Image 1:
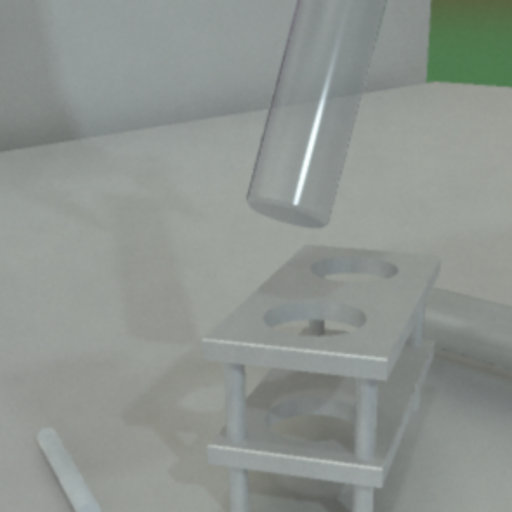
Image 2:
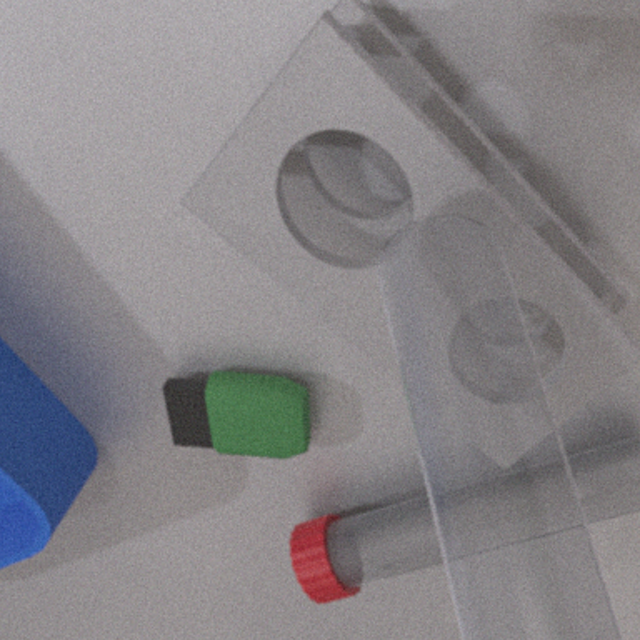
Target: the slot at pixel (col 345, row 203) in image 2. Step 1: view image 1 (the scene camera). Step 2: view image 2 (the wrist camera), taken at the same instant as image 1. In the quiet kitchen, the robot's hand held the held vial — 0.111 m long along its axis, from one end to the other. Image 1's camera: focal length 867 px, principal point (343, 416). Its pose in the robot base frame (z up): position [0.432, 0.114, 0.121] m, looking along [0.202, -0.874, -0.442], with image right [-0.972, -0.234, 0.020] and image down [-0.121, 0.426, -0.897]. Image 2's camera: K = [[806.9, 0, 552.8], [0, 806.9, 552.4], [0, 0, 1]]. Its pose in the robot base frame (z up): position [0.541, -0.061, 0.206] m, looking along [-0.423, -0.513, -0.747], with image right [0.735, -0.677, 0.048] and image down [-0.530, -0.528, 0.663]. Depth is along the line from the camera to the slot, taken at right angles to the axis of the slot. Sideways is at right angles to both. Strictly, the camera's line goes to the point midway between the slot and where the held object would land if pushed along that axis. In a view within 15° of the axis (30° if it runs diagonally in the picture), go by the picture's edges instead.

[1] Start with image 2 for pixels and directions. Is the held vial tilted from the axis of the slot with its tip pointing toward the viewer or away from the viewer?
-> toward
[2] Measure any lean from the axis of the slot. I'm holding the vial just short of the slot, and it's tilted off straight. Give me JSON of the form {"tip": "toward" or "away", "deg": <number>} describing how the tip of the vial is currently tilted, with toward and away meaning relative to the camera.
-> {"tip": "toward", "deg": 19.7}
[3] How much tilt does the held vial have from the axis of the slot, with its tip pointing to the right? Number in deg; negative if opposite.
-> -21.5
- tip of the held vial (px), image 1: (286, 215)
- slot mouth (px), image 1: (314, 317)
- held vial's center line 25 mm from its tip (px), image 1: (311, 117)
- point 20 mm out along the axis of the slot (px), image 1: (315, 235)
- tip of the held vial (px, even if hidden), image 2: (439, 260)
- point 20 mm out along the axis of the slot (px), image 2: (328, 243)
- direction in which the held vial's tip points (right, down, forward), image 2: [-0.26, -0.90, 0.36]
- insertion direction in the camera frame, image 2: [-0.05, -0.66, 0.75]
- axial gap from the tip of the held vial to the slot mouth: 20.6 mm
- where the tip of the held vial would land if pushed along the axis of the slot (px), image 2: (445, 217)
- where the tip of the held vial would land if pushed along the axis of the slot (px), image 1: (287, 295)
